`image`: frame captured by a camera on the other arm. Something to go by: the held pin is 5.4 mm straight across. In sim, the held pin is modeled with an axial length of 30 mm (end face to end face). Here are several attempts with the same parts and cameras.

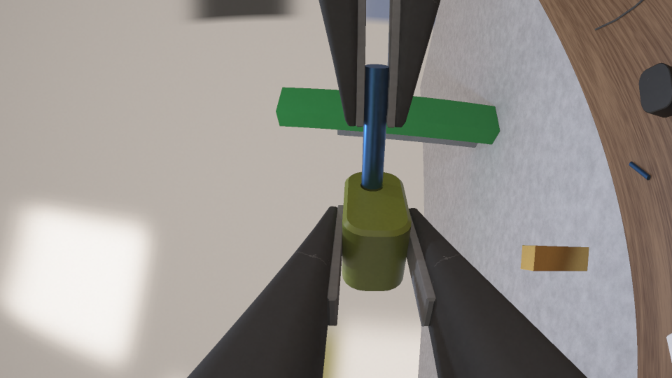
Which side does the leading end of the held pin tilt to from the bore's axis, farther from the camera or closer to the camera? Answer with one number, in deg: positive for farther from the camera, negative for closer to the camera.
0
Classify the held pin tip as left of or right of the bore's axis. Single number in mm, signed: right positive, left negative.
0.0
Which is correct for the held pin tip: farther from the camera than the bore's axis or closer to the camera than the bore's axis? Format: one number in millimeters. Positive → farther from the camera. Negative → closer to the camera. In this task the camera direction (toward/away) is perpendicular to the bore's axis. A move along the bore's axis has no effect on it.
0.0

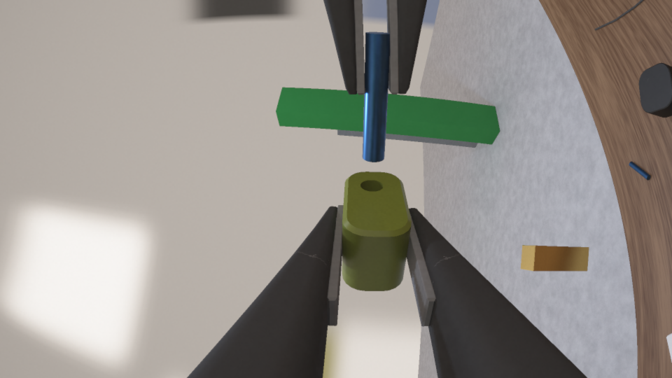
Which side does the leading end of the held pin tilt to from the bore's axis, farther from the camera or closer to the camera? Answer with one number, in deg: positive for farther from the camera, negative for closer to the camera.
0
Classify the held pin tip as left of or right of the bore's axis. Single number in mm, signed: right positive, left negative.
0.0
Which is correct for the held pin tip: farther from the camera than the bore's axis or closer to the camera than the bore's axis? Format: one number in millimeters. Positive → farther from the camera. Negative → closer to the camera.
-0.1

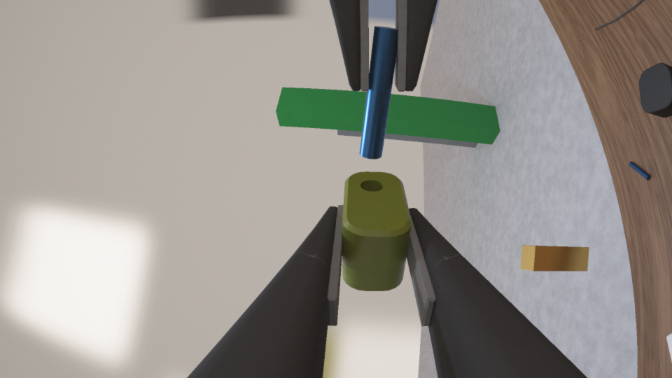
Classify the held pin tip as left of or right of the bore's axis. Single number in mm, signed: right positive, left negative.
-0.7
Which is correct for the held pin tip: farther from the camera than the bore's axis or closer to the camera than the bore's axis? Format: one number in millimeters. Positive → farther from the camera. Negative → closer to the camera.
-1.3

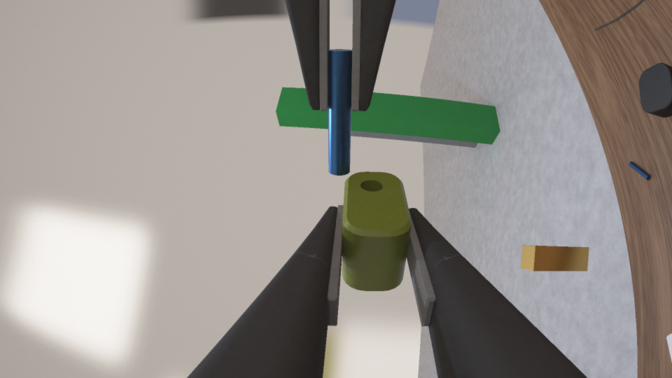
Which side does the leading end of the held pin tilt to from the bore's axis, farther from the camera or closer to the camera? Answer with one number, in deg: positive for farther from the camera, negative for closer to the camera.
-3
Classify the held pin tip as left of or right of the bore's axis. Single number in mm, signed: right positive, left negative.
-8.4
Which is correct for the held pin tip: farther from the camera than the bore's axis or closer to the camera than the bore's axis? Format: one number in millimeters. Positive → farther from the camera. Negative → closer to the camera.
0.4

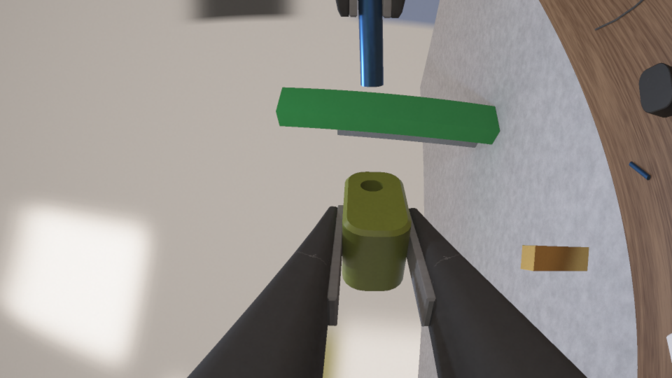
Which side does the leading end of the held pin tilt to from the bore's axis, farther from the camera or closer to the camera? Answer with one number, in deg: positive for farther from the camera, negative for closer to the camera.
1
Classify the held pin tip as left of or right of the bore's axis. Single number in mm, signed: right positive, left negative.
-1.0
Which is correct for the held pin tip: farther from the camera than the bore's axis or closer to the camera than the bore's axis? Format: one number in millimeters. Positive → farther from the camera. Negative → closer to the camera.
3.9

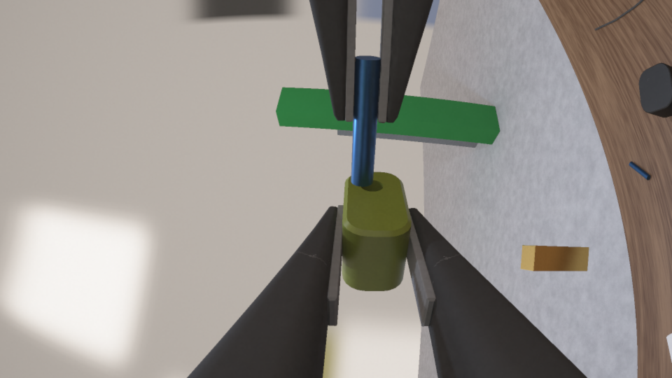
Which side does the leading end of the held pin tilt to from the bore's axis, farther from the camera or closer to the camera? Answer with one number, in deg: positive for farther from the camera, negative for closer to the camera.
2
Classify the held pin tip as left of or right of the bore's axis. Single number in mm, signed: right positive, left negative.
-2.5
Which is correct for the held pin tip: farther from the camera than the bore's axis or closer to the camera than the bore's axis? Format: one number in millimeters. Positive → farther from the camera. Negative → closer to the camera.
-3.0

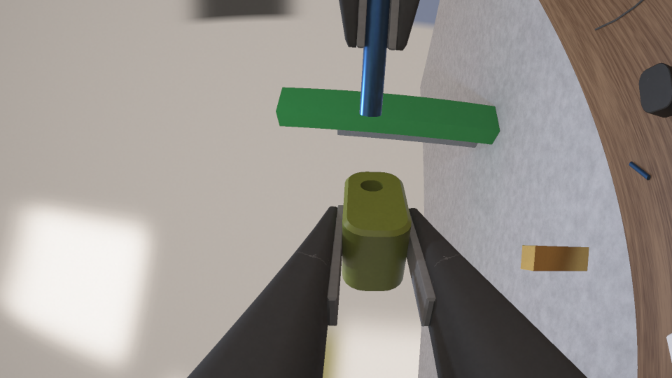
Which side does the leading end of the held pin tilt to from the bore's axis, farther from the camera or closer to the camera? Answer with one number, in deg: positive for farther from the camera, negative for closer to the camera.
-1
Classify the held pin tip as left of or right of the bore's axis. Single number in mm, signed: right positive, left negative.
-1.2
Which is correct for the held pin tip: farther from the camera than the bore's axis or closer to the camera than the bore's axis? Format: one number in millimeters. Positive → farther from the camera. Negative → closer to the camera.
4.1

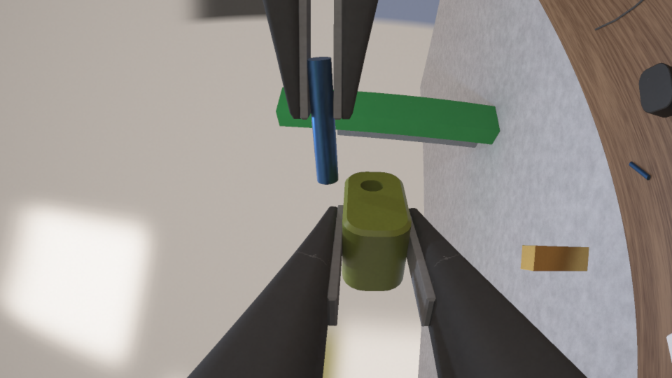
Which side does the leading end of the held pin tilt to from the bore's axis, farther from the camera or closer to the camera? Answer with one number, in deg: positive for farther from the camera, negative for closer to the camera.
0
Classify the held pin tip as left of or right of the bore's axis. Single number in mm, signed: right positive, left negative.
-11.2
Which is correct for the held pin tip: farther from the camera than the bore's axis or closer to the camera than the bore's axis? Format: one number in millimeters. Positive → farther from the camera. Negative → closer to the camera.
-1.2
